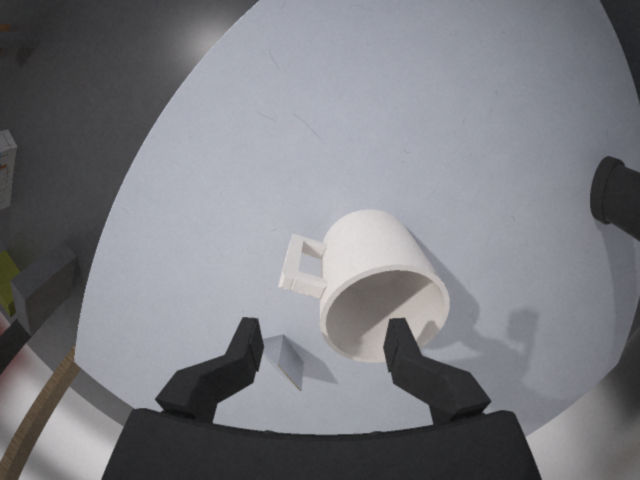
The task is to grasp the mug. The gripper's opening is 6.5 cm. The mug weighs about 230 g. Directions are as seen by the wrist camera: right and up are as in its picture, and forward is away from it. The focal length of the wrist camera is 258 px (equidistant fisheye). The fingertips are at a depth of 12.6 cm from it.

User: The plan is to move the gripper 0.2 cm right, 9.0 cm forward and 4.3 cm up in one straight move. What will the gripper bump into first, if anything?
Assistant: The mug
